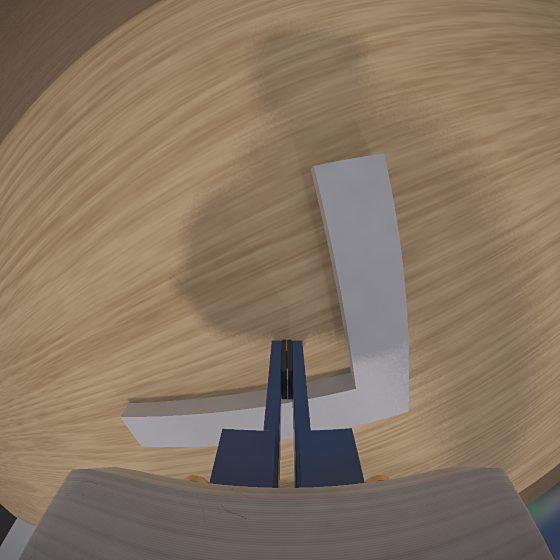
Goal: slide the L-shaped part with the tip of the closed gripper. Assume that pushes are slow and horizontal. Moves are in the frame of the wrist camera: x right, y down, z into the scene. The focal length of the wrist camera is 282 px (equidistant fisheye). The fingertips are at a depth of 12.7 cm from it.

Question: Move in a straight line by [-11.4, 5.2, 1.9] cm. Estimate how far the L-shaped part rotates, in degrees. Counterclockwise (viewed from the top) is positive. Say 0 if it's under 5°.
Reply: 0

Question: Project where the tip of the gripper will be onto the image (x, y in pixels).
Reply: [109, 412]
